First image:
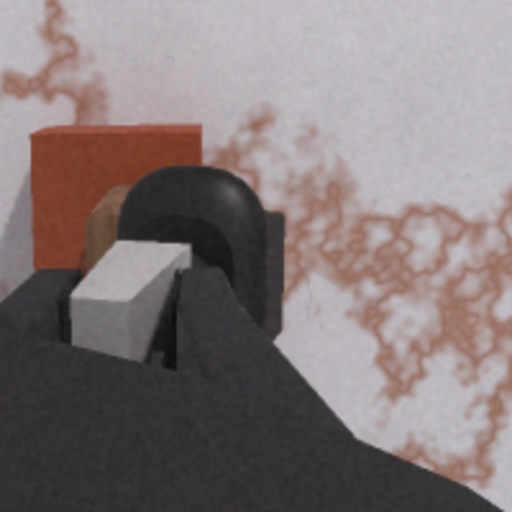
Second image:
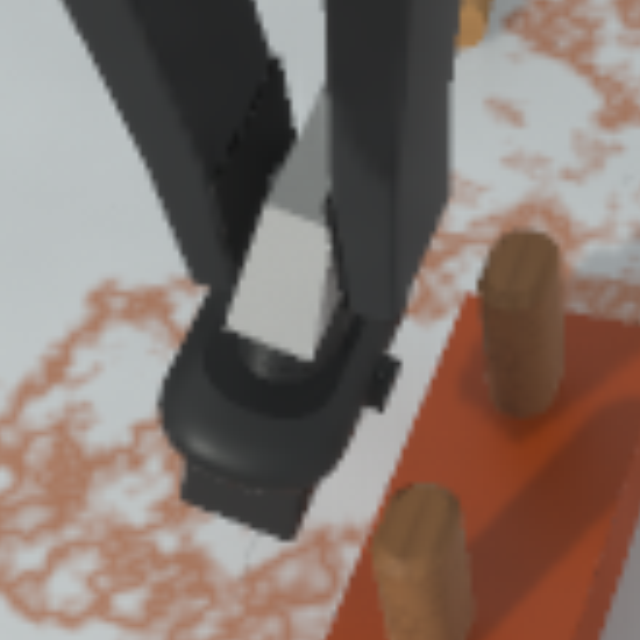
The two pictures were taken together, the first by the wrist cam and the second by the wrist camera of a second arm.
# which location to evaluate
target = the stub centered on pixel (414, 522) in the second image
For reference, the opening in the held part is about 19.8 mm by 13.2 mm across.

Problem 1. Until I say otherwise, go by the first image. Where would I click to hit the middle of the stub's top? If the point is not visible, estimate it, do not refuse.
(113, 249)

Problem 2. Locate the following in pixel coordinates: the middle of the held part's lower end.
(239, 270)

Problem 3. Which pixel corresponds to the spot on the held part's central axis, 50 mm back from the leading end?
(151, 337)

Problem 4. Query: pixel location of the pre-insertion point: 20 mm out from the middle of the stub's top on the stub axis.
(102, 271)

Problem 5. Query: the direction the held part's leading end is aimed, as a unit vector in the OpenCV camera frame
[0.20, -0.31, 0.93]

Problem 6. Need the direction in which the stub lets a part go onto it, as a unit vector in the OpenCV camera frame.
[-0.09, -0.33, 0.94]

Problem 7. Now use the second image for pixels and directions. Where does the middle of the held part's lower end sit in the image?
(263, 458)

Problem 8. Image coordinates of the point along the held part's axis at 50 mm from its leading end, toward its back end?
(307, 256)

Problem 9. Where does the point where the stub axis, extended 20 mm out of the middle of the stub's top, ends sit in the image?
(401, 439)

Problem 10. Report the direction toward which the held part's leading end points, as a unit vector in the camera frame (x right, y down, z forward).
[-0.23, 0.44, 0.87]

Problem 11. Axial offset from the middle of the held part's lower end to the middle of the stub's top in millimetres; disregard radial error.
2.8 mm

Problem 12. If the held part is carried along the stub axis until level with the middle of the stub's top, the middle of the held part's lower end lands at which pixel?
(266, 470)

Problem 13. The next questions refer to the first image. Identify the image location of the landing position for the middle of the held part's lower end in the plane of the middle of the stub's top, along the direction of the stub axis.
(238, 267)

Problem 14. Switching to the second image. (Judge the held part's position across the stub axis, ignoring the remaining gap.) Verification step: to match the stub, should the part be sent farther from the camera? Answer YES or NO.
NO

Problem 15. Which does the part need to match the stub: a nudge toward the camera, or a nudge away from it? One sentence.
It needs a nudge toward the camera.

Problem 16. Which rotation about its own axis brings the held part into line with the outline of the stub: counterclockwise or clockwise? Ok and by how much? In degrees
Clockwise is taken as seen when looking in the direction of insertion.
0.0 degrees

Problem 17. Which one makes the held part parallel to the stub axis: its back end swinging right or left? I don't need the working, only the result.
Left

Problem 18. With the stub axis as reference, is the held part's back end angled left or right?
Right

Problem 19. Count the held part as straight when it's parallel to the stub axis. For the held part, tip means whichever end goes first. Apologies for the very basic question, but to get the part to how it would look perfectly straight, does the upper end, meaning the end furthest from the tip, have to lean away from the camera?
Yes

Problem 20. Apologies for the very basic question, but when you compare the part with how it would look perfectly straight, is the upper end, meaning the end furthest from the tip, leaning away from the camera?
No

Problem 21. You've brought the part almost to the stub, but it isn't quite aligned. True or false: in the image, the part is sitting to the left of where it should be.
True

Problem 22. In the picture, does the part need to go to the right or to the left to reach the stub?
It needs to go to the right.

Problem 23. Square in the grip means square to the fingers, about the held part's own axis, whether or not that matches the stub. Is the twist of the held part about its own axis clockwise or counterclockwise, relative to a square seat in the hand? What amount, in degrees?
0.0 degrees
